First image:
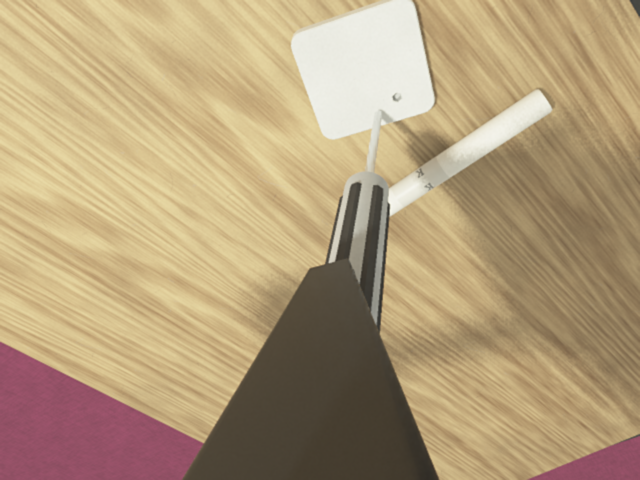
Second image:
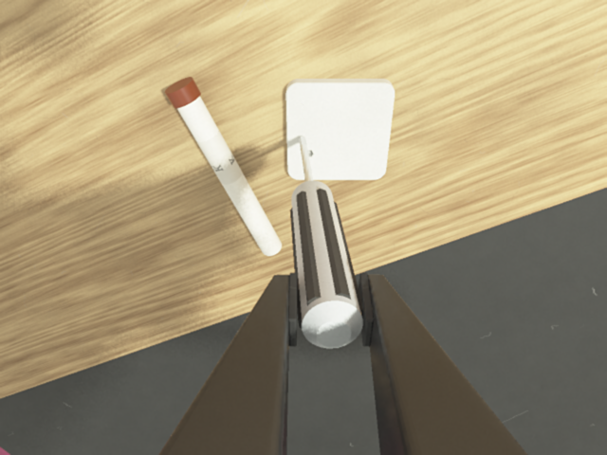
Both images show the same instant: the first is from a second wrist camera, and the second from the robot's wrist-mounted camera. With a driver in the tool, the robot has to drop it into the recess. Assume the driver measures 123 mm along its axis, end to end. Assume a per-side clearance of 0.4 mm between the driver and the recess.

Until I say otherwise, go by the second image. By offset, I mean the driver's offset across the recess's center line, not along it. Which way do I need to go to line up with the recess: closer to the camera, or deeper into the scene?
Deeper into the scene.
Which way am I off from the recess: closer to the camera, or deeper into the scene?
Closer to the camera.
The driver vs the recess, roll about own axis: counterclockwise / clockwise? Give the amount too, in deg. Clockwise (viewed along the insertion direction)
Hard to tell from this view: probably between 5° clockwise and 27° counterclockwise. A closer look or another angle would help.
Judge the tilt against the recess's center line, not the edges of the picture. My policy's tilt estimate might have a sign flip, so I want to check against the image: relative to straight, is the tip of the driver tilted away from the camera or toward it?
The tip is tilted away from the camera.
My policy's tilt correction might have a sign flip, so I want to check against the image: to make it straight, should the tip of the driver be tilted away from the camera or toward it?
The tip should be tilted toward the camera.
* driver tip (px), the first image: (378, 113)
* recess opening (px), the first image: (397, 97)
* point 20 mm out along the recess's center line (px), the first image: (403, 120)
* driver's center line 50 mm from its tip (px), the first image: (368, 178)
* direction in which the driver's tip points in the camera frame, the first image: [0.15, -0.60, 0.79]
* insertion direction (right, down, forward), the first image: [0.00, -0.61, 0.79]
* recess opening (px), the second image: (309, 153)
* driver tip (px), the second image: (302, 139)
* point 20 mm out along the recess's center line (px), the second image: (309, 178)
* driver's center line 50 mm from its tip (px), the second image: (310, 189)
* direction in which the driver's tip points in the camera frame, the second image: [-0.06, -0.50, 0.87]
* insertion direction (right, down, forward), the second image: [0.00, -0.61, 0.79]
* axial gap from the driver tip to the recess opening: 2.1 mm
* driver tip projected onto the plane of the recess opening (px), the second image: (302, 136)
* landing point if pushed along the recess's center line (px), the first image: (378, 111)
